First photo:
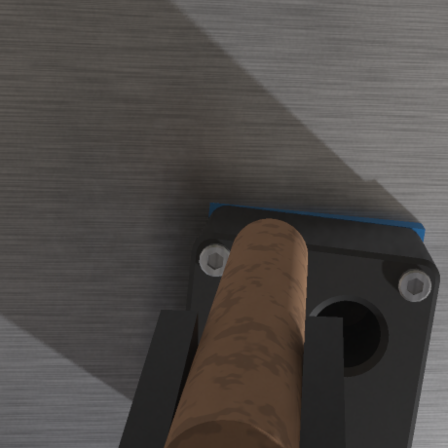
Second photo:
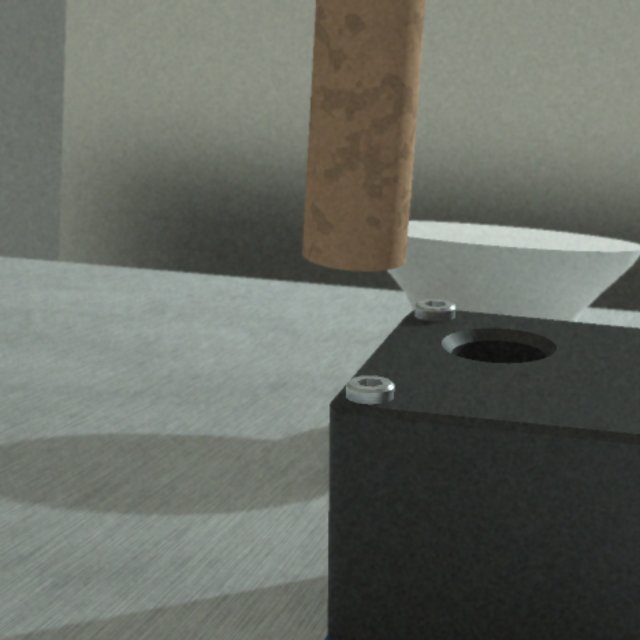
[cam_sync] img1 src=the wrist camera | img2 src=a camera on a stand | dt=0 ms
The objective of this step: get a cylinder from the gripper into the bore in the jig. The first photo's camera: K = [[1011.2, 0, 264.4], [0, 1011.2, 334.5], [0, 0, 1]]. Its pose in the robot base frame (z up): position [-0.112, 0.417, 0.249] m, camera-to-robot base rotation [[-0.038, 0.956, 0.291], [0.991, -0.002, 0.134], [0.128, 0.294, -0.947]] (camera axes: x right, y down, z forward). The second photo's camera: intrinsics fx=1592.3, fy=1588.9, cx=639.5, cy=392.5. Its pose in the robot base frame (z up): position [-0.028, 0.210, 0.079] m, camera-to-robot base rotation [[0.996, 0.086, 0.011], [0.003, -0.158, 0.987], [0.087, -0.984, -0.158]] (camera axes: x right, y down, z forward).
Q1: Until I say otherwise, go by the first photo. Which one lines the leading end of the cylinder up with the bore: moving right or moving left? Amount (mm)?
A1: Right, 15.9 mm

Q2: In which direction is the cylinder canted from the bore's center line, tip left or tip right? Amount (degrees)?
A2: Right, 0.4 degrees

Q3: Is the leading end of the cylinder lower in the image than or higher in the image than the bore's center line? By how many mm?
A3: Higher, 21.0 mm

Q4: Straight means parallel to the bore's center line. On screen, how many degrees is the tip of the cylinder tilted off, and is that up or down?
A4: 2.9°, up

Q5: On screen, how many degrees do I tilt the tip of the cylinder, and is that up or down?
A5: 2.9°, down
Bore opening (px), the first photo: (345, 336)
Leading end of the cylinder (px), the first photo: (269, 256)
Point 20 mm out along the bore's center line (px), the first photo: (349, 364)
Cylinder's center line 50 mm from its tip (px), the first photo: (253, 341)
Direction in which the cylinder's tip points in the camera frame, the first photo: [0.05, -0.32, 0.94]
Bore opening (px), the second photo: (499, 345)
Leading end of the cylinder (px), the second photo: (354, 256)
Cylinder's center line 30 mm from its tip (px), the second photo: (367, 51)
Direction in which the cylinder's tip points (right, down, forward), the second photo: [-0.12, 0.94, 0.33]
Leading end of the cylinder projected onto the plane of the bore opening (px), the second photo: (352, 368)
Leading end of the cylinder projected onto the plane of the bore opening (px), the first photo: (272, 240)

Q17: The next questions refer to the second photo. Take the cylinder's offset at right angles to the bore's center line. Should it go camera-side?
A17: No.

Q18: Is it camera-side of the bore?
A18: Yes.
